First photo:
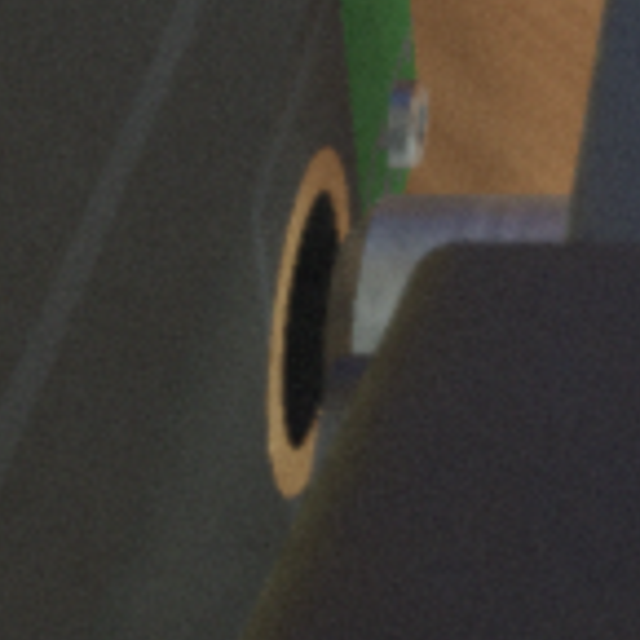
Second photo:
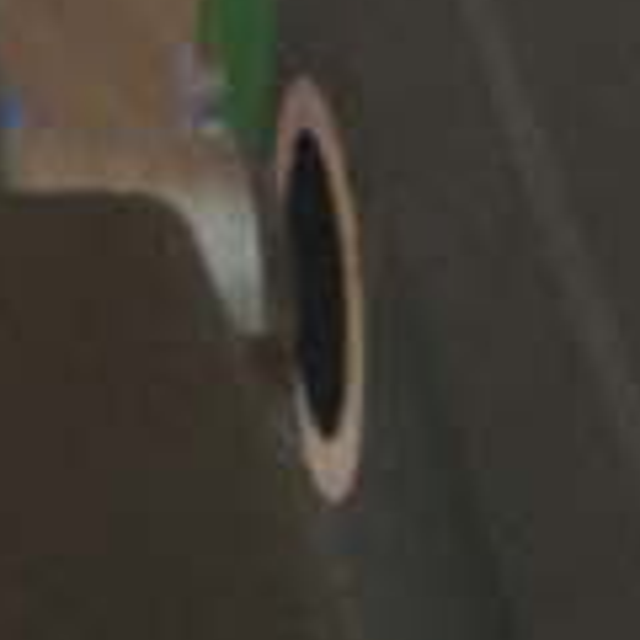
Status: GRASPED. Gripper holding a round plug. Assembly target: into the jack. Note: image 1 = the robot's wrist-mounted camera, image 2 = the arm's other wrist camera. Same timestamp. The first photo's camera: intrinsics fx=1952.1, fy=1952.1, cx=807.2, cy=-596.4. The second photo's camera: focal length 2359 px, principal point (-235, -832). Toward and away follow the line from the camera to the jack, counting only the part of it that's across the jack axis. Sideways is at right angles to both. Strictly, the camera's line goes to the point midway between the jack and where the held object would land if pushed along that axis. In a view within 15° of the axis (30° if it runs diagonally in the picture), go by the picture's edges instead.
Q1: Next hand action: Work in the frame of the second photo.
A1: It's lined up and straight, so slide it straight in.
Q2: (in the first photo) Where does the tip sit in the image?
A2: (343, 316)
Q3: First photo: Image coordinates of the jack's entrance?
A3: (310, 316)
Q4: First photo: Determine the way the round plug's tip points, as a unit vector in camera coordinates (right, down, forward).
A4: [-1.00, -0.01, -0.01]
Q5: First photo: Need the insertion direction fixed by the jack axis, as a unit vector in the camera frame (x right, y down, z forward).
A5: [-1.00, -0.01, 0.00]
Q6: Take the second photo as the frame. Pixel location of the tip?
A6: (276, 282)
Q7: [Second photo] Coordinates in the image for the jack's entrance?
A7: (315, 281)
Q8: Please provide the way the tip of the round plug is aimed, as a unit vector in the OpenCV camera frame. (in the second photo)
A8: [1.00, 0.01, -0.01]
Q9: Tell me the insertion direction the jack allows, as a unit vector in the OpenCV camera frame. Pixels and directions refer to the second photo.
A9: [1.00, 0.02, 0.00]
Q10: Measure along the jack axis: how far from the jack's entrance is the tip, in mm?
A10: 1.5 mm
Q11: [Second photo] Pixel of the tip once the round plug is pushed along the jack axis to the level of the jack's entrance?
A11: (315, 283)
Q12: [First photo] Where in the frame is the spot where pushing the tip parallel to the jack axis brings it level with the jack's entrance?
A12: (310, 316)
